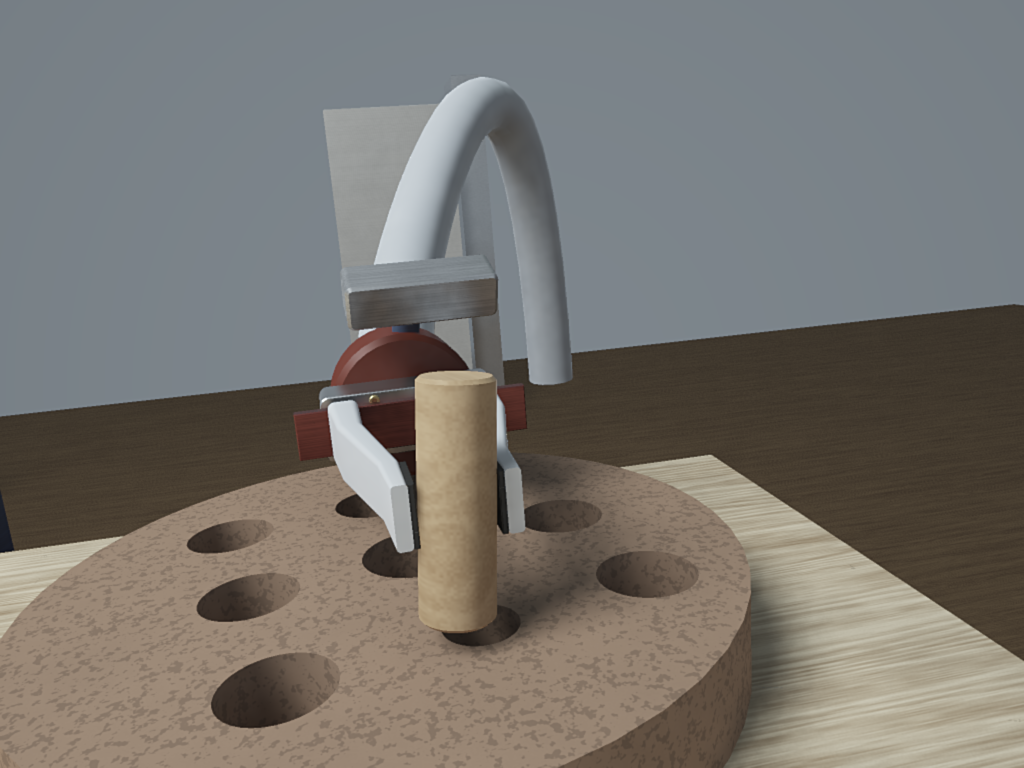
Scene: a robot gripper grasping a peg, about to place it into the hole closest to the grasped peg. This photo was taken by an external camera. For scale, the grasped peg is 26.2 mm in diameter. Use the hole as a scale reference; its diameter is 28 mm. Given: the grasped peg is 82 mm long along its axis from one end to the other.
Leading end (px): [458, 617]
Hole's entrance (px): [481, 624]
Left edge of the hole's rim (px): [441, 629]
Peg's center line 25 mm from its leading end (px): [457, 545]
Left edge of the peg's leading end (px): [422, 618]
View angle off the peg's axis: 65.2 degrees
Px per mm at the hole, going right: 2.9
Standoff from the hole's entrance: 9.0 mm
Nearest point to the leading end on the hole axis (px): [478, 601]
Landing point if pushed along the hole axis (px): [460, 641]
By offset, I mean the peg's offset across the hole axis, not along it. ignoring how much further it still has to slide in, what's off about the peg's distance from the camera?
it's too close
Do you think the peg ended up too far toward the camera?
Yes
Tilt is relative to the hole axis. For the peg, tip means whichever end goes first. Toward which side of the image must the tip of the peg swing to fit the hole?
Right
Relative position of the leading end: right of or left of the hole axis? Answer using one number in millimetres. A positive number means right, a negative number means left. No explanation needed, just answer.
-7.6
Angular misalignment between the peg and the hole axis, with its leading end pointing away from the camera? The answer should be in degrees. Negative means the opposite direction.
-4.2
